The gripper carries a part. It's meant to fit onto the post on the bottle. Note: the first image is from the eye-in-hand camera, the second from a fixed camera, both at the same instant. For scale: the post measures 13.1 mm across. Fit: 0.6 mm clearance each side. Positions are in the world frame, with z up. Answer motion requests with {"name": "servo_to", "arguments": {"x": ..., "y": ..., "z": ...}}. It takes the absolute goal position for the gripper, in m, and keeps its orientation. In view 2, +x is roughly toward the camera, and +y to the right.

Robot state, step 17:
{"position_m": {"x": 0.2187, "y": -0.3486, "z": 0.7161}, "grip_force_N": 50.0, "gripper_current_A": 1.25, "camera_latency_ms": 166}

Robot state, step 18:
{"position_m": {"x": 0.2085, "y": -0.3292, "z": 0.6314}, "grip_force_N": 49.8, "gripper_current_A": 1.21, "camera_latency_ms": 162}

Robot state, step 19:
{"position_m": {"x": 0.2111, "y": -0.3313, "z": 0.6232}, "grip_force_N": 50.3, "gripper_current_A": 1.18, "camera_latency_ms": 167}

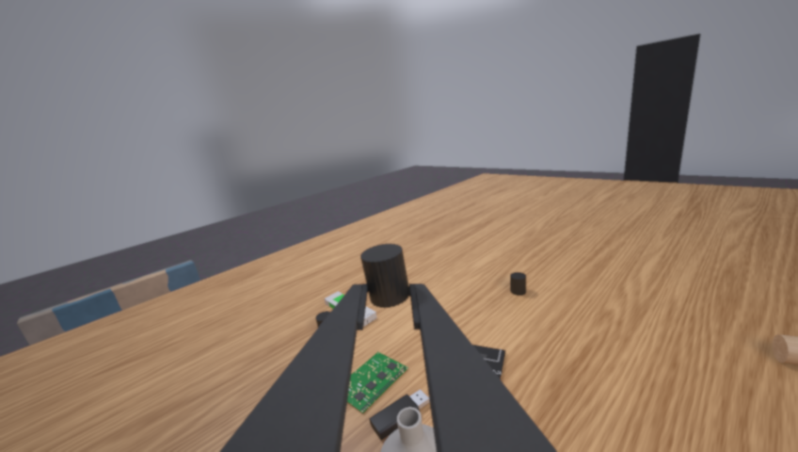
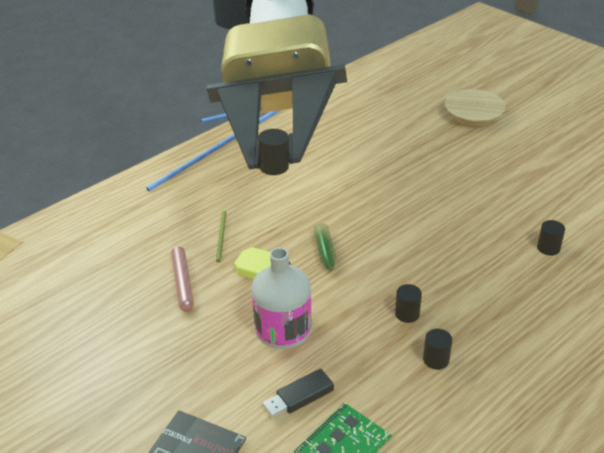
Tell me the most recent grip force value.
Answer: 50.3 N
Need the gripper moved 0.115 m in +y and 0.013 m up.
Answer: {"name": "servo_to", "arguments": {"x": 0.2111, "y": -0.2163, "z": 0.6362}}
